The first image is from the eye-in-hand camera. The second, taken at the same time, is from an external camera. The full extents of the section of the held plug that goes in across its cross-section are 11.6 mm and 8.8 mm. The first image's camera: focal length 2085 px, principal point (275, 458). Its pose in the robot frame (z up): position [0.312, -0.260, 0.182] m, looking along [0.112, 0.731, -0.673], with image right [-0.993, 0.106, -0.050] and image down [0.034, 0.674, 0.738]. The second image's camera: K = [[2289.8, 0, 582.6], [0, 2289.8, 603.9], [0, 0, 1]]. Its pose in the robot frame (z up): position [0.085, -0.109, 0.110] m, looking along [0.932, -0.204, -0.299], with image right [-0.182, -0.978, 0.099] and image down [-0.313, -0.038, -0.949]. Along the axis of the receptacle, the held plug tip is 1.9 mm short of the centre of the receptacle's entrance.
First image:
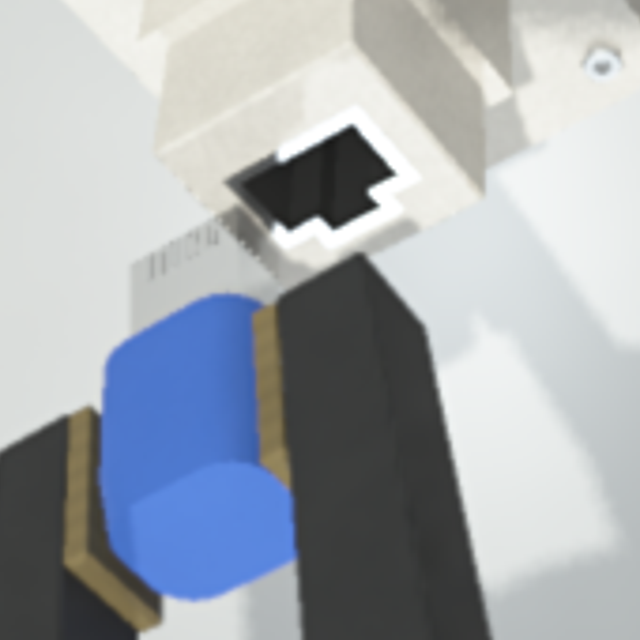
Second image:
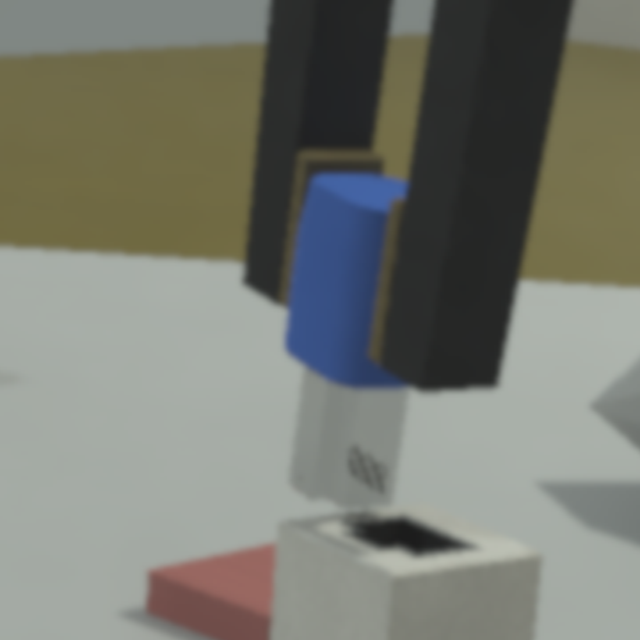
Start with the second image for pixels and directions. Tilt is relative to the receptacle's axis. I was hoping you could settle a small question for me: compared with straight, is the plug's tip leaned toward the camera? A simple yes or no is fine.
No

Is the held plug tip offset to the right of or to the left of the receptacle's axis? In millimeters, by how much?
8.2 mm left

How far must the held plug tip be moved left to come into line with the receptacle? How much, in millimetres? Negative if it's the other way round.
-8.2

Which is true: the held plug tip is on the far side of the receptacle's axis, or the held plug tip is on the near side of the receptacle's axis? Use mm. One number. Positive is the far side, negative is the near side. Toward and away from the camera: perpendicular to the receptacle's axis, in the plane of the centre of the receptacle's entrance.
10.2

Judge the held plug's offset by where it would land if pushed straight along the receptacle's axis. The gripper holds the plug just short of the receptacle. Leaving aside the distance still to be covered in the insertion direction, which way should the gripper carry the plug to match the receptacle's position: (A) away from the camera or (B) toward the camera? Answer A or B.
B
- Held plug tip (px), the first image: (203, 257)
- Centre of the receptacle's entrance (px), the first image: (320, 178)
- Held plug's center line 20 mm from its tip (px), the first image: (208, 406)
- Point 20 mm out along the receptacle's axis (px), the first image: (311, 337)
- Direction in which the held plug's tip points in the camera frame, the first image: [-0.04, -0.69, 0.72]
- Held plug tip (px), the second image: (340, 490)
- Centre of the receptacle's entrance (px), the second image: (409, 535)
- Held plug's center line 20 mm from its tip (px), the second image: (364, 323)
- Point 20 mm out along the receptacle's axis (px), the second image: (424, 359)
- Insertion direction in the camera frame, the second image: [-0.10, 0.95, 0.30]
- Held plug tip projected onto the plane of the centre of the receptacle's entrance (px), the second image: (339, 505)
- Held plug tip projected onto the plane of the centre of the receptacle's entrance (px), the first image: (205, 243)

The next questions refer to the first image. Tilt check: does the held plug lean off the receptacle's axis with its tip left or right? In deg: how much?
5.1° left

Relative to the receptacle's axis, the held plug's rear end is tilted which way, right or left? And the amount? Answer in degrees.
5.1° right

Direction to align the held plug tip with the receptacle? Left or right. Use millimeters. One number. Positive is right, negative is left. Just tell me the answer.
9.8
